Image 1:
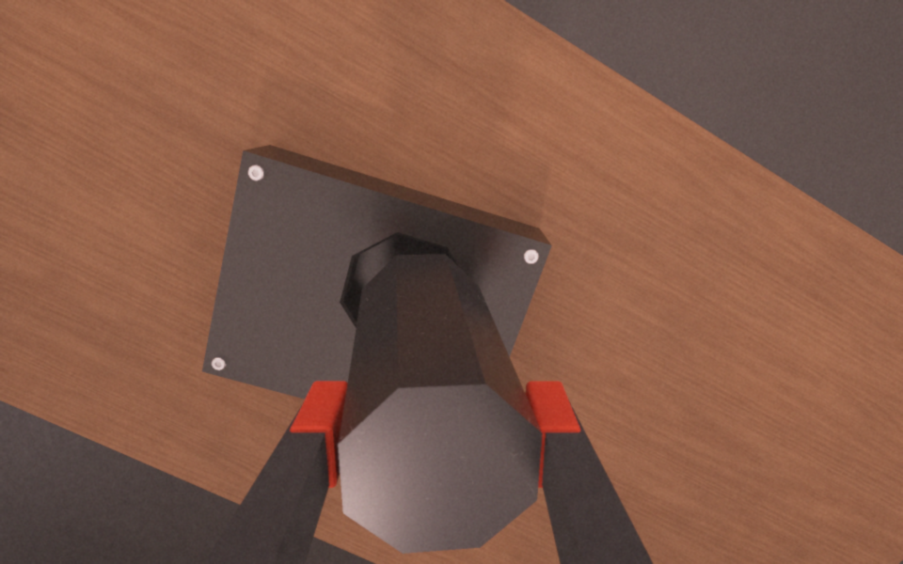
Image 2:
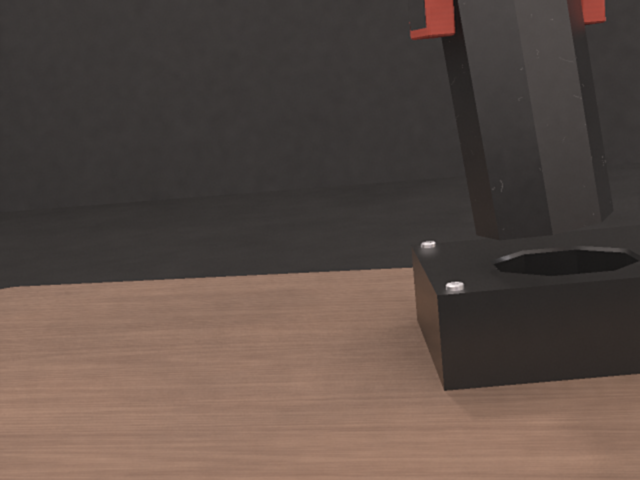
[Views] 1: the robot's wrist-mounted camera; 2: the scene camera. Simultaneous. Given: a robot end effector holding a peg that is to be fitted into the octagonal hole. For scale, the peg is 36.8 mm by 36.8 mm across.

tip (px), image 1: (421, 309)
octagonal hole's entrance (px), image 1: (405, 296)
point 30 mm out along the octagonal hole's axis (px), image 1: (396, 331)
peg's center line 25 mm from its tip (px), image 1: (425, 344)
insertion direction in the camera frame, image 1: [0.00, -0.31, 0.95]
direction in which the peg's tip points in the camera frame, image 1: [-0.10, -0.34, 0.94]
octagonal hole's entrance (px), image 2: (565, 259)
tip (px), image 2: (544, 223)
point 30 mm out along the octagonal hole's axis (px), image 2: (559, 158)
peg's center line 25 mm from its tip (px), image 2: (530, 139)
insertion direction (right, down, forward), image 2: [0.09, 0.98, 0.16]
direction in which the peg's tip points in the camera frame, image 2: [0.20, 0.97, 0.15]
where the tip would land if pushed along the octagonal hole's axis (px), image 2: (546, 262)
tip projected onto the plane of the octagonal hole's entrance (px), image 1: (423, 297)
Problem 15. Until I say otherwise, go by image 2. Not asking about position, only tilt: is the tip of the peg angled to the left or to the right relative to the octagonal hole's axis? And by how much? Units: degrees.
6° right
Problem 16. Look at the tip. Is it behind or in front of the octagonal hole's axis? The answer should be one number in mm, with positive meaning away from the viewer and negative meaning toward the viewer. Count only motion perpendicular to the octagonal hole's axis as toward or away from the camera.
-3
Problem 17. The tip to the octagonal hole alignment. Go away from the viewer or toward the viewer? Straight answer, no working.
away
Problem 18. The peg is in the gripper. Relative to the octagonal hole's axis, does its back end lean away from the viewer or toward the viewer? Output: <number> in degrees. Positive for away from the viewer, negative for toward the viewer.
-1
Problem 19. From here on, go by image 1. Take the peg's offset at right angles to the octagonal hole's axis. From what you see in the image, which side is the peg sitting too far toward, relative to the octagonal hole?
The right
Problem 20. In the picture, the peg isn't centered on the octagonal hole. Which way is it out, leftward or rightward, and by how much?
Rightward, 6 mm
